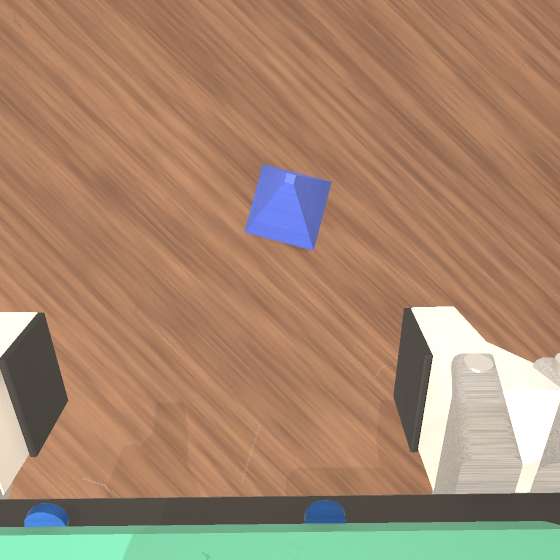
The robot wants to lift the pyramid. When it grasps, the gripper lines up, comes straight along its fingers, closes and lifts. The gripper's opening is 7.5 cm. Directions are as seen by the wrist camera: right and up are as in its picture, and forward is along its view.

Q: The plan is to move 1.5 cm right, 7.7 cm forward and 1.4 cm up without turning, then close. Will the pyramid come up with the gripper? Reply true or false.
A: false

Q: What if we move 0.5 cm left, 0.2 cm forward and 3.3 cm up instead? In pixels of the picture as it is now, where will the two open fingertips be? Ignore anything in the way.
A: [36, 209] and [371, 204]
